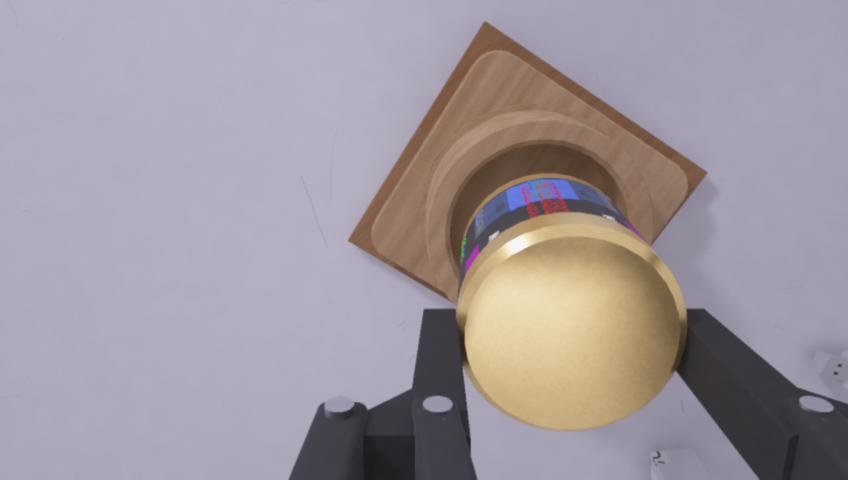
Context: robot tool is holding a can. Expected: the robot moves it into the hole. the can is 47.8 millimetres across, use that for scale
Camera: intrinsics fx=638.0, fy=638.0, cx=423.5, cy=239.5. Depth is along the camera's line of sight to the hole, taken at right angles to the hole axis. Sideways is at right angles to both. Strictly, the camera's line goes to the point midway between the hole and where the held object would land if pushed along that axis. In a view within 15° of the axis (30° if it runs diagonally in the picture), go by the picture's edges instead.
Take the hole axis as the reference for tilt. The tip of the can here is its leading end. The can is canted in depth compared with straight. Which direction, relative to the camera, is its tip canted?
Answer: Away from the camera
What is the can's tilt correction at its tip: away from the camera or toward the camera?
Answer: The tip needs 2° toward the camera.
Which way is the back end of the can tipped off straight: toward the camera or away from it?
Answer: The back end is tipped toward the camera.
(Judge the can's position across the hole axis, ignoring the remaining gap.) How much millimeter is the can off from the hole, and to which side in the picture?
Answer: 1.8 mm to the left
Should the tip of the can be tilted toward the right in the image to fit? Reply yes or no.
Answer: no
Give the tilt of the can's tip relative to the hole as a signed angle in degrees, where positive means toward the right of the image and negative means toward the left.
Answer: +4°
